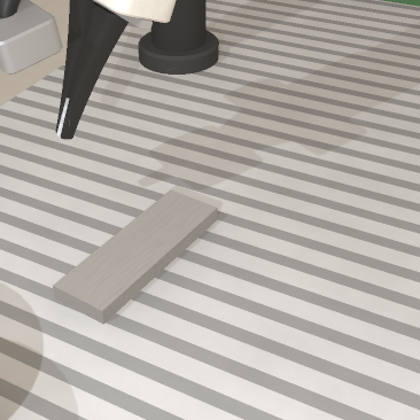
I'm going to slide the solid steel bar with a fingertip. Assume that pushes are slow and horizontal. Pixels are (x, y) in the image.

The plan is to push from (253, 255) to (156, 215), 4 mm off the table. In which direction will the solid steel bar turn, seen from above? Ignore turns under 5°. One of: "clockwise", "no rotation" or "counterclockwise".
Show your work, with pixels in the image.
In the image, it goes mostly left.
The center of mass is at (140, 250).
The push's line passes above the center of mass.
Pushing left, above the center of mass, turns it counterclockwise.
Answer: counterclockwise
